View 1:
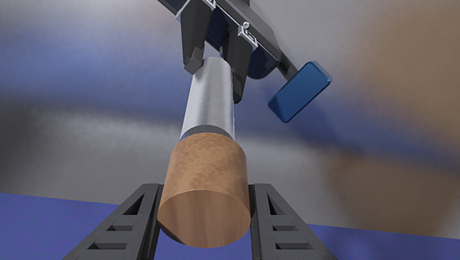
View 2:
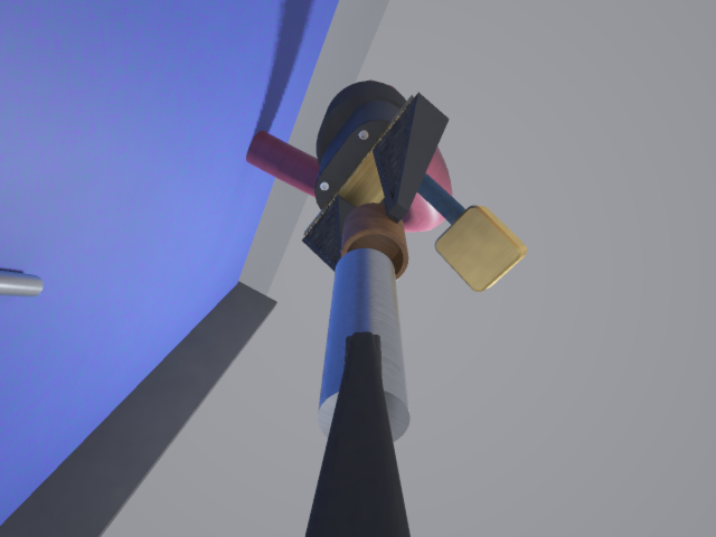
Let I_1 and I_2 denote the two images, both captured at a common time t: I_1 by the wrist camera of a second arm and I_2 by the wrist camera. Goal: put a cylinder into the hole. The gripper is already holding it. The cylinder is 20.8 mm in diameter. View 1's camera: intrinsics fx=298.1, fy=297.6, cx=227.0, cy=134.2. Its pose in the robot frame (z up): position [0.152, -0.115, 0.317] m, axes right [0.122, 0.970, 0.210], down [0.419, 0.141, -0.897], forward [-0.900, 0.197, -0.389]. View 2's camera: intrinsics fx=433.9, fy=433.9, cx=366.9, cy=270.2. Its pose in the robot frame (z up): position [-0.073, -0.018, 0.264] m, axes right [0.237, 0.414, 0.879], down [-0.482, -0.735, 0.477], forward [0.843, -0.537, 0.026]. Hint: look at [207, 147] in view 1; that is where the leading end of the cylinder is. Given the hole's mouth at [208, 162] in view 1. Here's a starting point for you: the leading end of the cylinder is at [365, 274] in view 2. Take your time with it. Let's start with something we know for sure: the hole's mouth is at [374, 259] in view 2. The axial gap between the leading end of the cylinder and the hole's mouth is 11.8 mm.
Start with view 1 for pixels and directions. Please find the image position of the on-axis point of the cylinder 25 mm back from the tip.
[210, 111]
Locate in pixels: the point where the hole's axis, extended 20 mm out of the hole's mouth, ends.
[211, 127]
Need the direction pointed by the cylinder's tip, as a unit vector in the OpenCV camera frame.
[0.00, 0.60, -0.80]
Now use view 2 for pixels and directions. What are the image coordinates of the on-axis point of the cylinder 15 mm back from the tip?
[364, 299]
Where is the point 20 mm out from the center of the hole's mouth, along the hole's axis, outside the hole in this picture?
[375, 290]
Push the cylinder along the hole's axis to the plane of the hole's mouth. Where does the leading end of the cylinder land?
[365, 257]
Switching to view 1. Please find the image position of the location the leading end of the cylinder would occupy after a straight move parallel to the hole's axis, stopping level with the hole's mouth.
[205, 169]
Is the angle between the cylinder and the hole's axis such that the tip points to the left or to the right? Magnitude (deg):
0°
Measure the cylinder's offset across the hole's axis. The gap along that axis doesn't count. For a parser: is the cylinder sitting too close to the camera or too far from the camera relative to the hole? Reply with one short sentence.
It is too far from the camera.
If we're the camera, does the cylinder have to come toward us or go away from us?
toward us
